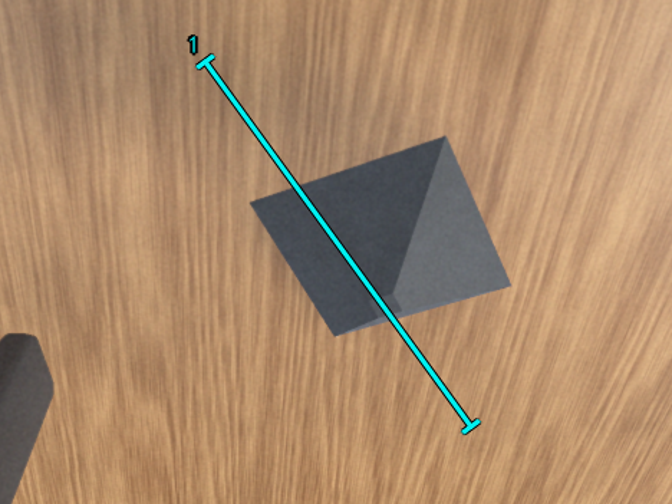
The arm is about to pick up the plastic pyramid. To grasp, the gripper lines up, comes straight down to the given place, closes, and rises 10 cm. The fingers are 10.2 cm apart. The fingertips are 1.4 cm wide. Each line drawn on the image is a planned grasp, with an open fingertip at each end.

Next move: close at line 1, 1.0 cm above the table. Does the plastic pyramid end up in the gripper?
No.
